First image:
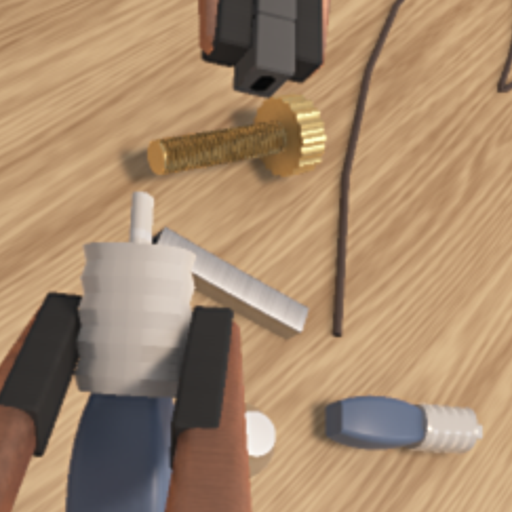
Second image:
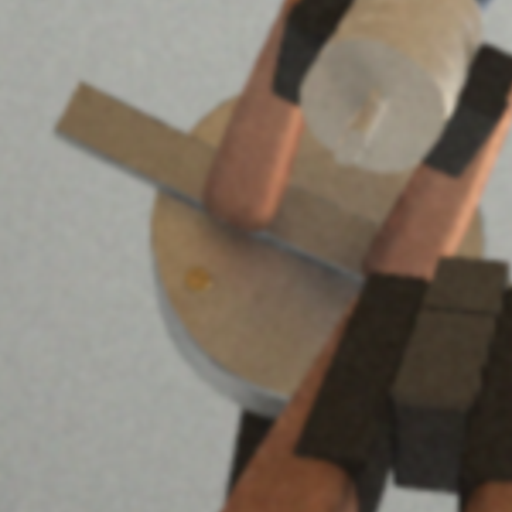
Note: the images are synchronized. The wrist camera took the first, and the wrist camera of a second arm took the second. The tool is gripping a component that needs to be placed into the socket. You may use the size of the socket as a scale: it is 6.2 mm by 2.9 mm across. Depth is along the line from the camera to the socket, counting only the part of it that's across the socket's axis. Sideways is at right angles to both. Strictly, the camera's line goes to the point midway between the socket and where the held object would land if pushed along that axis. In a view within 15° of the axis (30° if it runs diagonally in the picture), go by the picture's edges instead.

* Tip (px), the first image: (143, 195)
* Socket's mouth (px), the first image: (262, 83)
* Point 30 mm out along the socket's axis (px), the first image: (255, 263)
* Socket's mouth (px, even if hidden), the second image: (474, 301)
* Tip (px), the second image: (350, 147)
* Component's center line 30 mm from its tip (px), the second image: (419, 20)
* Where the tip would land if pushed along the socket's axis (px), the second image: (301, 239)
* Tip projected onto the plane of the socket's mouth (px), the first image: (154, 73)

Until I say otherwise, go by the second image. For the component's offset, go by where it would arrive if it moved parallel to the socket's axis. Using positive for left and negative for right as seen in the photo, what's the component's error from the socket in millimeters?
+17 mm

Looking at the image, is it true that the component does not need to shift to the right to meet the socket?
No

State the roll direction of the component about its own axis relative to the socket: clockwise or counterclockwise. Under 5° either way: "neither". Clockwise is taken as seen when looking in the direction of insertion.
Counterclockwise

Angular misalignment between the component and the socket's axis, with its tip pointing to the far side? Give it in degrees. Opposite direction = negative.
8

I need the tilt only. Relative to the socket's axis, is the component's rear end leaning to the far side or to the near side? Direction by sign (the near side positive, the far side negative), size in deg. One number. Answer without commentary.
8

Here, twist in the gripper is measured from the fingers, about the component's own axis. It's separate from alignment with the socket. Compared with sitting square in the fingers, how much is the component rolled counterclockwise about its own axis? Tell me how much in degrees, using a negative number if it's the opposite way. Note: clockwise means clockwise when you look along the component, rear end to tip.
9
